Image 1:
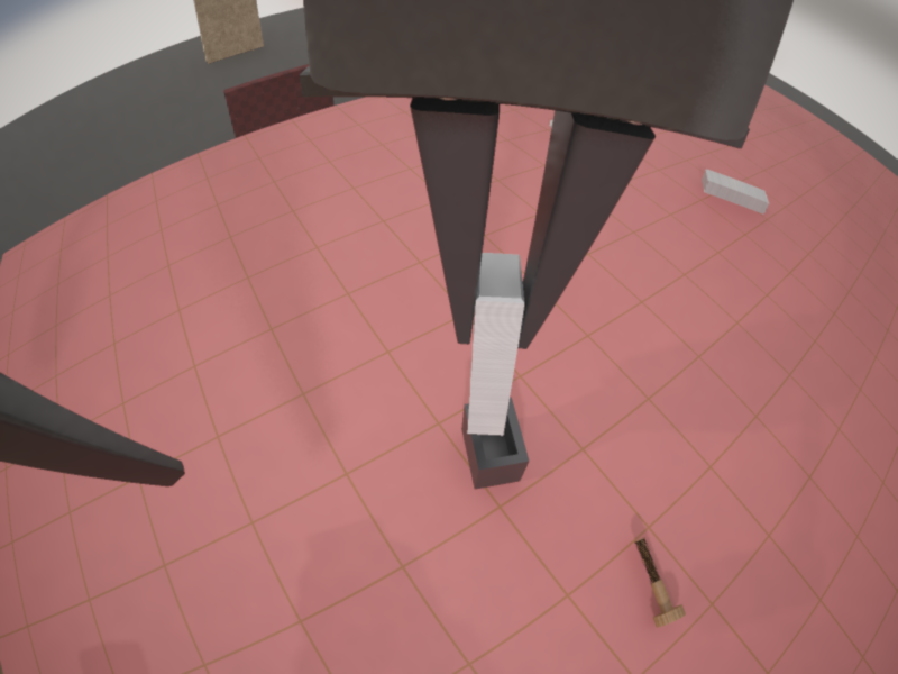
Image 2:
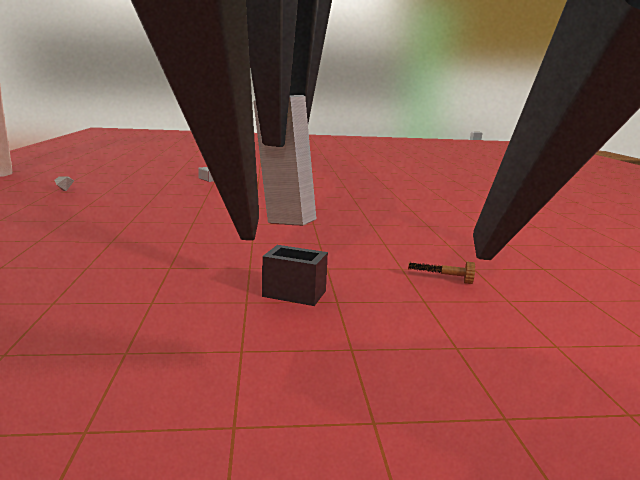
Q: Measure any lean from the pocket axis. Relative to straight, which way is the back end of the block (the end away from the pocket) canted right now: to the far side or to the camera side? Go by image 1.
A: Far side
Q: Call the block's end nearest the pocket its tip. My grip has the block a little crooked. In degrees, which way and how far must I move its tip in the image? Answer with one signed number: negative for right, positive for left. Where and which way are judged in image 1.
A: 3°
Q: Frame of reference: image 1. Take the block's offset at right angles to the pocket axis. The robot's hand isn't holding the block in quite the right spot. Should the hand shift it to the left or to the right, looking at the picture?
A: It should shift it to the right.
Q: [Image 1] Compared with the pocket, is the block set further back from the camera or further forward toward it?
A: Further forward
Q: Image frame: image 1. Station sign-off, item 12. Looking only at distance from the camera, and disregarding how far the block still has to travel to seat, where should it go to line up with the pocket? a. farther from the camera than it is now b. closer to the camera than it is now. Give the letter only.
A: a
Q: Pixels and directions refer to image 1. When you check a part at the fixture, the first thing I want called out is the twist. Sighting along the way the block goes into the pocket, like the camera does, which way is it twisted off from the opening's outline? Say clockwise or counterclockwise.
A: clockwise
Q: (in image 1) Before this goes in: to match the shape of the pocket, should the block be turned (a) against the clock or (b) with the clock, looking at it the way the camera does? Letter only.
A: a
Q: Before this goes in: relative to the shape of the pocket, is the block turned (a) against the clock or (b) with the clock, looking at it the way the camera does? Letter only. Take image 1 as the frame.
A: b
